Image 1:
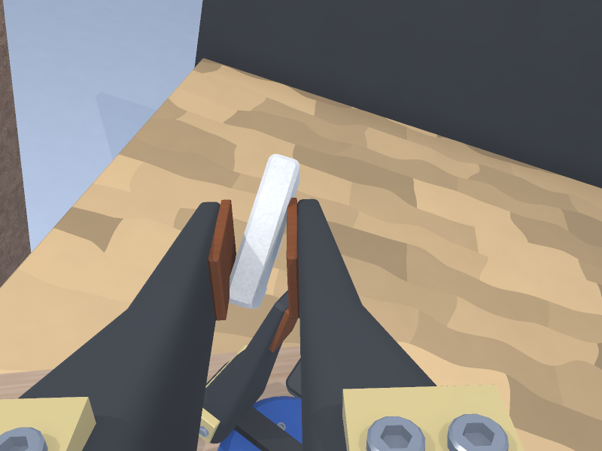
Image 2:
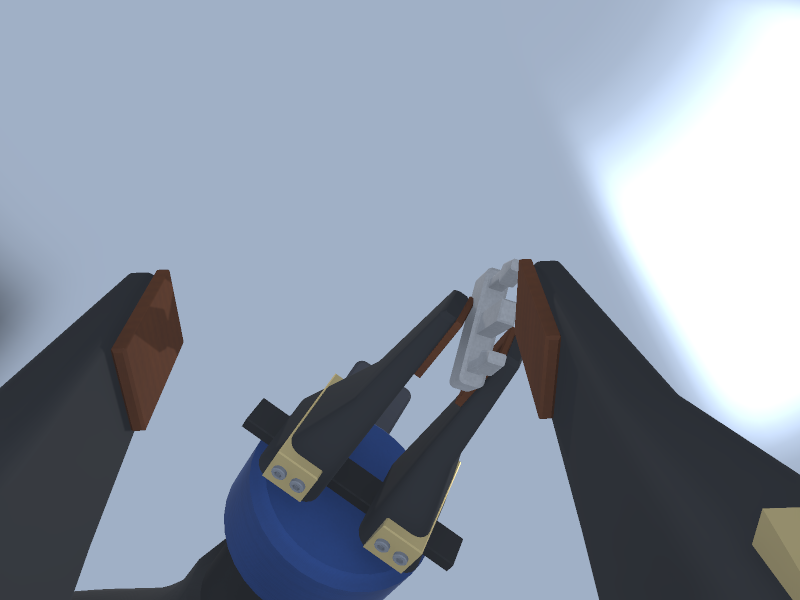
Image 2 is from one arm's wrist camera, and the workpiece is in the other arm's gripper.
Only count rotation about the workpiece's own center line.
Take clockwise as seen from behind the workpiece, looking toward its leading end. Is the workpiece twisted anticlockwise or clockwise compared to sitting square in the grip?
Clockwise
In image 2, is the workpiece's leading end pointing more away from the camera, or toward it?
Toward
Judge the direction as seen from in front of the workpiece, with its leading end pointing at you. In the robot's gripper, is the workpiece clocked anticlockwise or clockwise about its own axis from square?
Anticlockwise
